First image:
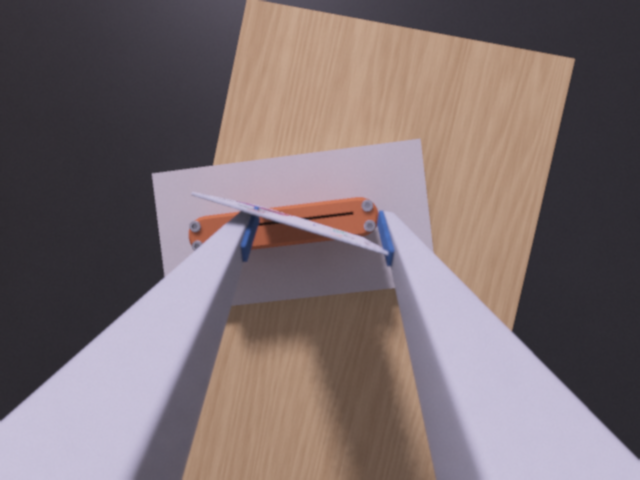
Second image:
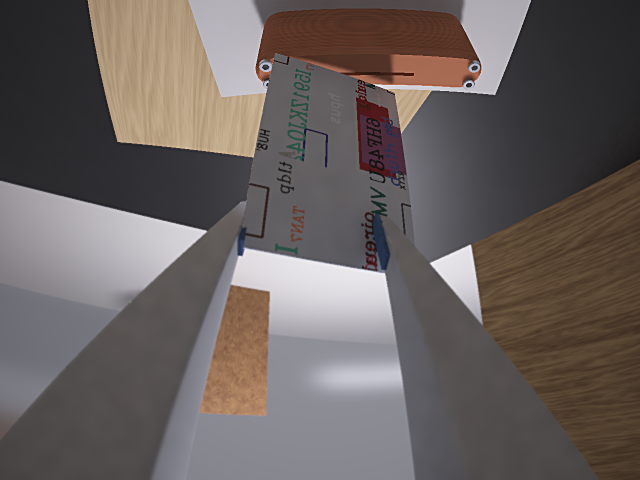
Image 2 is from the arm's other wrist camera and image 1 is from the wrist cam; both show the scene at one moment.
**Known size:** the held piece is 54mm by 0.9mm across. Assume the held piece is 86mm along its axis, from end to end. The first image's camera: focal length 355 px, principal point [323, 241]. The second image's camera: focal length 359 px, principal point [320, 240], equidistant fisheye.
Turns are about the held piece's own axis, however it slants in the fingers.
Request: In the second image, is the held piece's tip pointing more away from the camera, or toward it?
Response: Away
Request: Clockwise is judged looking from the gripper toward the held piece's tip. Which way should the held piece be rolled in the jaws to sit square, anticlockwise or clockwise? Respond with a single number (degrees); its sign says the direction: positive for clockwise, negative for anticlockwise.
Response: -15
